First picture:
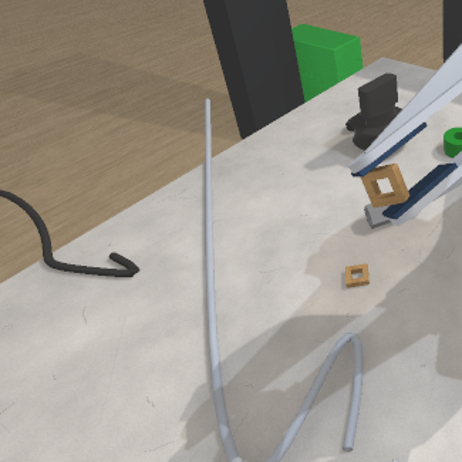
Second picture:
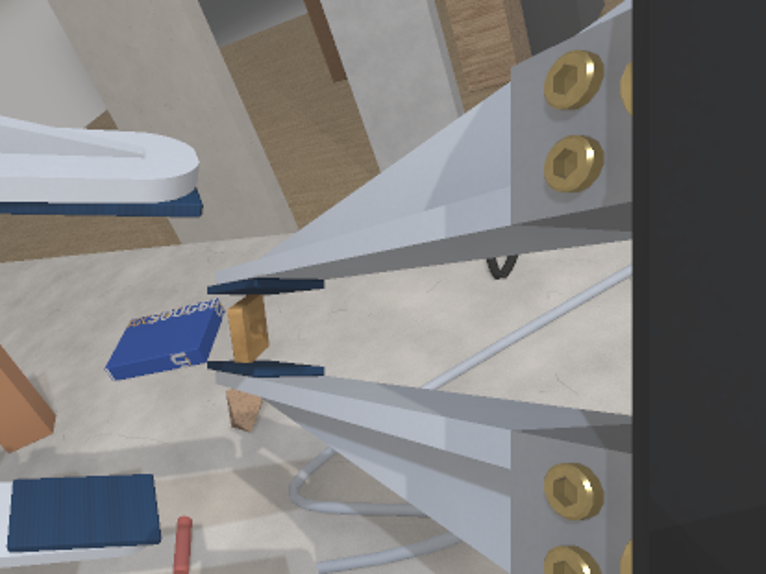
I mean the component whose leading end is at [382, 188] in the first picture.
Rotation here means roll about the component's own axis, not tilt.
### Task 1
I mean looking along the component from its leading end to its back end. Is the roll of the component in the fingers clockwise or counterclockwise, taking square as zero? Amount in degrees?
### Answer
18 deg clockwise
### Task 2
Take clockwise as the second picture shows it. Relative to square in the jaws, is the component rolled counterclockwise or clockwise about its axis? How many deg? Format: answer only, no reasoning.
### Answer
18 deg counterclockwise
